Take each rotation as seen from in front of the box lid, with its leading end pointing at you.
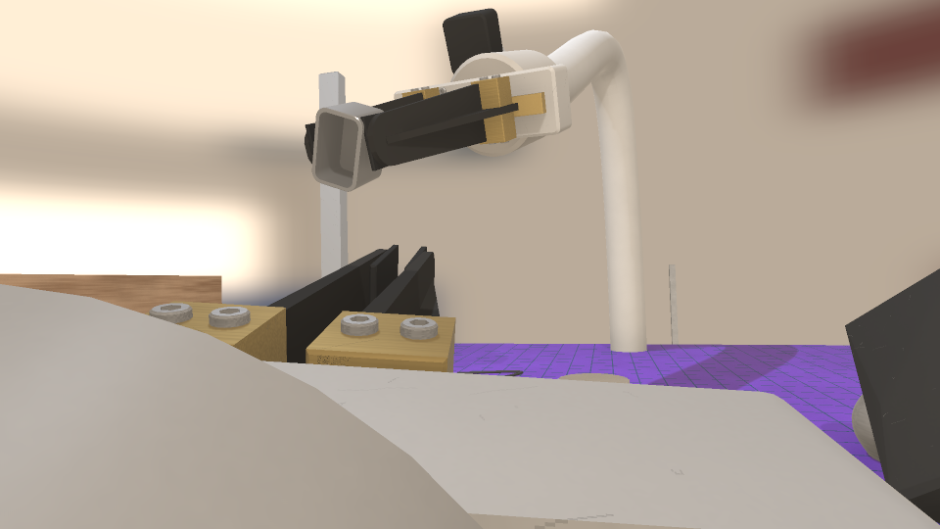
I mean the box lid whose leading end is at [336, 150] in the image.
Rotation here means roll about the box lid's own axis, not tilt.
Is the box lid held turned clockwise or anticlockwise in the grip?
clockwise
